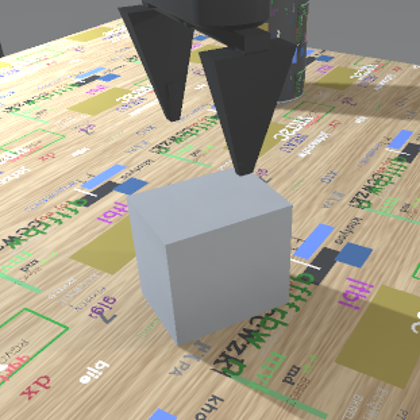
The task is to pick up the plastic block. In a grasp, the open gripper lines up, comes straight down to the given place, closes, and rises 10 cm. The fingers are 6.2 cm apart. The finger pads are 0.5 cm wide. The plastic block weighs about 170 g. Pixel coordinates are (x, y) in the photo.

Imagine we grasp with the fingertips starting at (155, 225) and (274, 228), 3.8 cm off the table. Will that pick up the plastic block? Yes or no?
No
